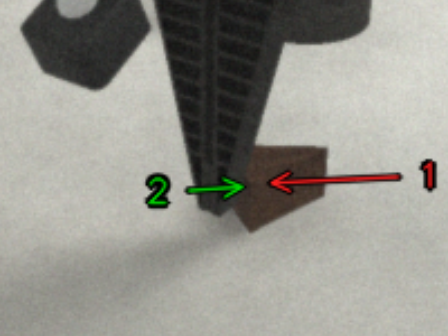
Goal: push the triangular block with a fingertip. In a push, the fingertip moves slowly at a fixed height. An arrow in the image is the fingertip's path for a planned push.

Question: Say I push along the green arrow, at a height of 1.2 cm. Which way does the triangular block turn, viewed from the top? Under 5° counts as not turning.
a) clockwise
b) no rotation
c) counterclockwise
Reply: b
